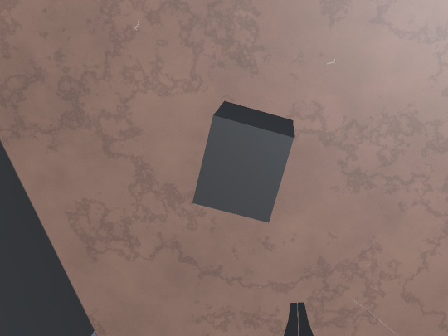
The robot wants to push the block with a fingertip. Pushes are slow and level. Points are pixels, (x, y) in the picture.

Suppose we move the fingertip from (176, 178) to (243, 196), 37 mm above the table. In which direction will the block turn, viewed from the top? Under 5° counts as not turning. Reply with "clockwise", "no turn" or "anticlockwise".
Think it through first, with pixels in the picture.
In the picture, it goes mostly right.
The center of mass is at (245, 159).
The push's line passes below the center of mass.
Pushing right, below the center of mass, turns it counterclockwise.
Answer: anticlockwise
